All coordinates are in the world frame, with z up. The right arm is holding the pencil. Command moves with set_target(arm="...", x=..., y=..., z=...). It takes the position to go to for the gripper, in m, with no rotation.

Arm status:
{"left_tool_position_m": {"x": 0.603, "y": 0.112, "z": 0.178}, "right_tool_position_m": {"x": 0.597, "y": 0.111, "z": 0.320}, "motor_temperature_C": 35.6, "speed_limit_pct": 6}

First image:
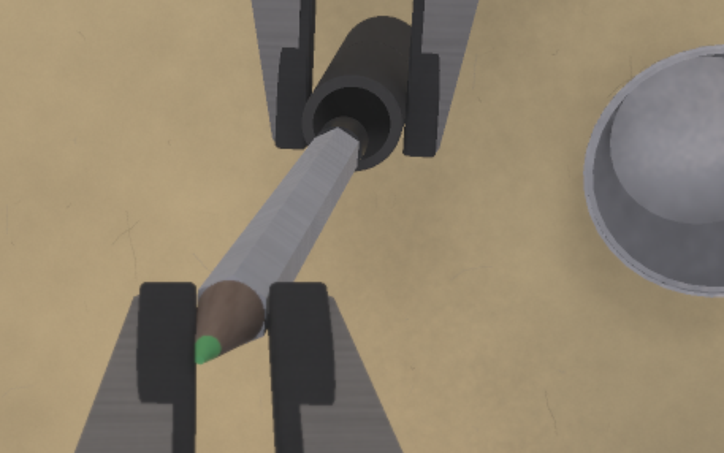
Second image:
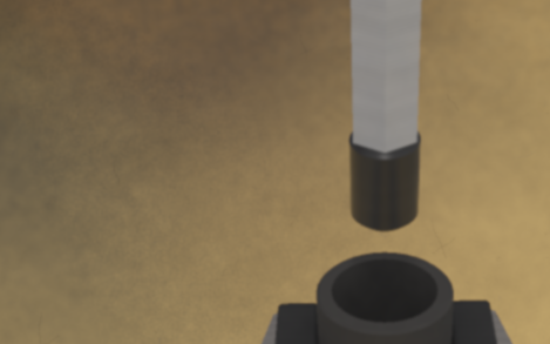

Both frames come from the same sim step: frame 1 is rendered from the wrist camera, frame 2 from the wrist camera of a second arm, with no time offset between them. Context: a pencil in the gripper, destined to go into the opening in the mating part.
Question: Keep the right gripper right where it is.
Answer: set_target(arm="right", x=0.597, y=0.111, z=0.320)

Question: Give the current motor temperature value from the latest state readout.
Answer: 35.6 C
